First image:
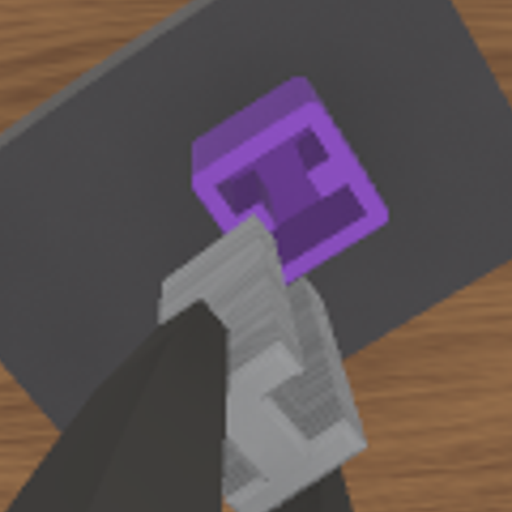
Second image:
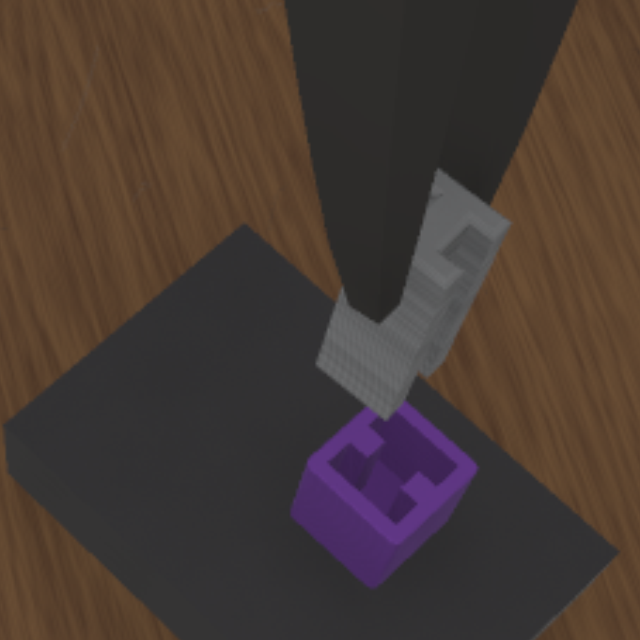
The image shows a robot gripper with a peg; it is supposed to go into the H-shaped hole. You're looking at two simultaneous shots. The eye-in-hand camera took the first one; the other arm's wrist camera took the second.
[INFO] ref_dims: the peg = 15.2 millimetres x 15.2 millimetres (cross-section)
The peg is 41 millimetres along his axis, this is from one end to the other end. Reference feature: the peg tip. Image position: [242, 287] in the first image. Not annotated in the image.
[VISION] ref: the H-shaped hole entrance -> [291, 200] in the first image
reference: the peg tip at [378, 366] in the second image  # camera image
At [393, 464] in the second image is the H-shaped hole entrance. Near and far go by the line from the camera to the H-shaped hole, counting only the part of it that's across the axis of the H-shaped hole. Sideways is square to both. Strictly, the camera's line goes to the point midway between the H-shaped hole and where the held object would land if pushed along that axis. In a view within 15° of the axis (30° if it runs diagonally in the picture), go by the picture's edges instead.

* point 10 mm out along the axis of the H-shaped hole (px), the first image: [297, 220]
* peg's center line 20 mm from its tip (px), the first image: [251, 351]
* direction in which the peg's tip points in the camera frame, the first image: [-0.13, -0.49, 0.86]
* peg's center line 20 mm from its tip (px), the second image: [405, 301]
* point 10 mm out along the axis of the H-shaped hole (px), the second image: [405, 438]
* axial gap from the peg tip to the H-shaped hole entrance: 22 mm
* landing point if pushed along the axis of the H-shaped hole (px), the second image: [353, 427]
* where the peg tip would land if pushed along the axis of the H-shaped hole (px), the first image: [236, 233]

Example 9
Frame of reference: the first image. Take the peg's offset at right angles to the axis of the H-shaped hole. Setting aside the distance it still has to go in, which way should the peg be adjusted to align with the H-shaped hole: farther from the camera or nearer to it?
Nearer

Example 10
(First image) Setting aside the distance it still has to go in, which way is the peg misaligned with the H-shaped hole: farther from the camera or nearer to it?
Farther

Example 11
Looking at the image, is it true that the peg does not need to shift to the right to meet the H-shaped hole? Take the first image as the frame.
No

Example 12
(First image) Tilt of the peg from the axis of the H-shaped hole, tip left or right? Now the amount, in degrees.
0°

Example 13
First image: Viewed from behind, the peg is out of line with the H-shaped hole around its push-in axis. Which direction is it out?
Counterclockwise

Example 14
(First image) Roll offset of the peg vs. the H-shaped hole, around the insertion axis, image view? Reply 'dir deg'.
ccw 4

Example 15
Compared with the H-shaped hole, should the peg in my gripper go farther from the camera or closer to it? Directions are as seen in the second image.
It should go closer to the camera.

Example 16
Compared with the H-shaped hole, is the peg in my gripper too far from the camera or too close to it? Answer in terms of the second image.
It's too far from the camera.
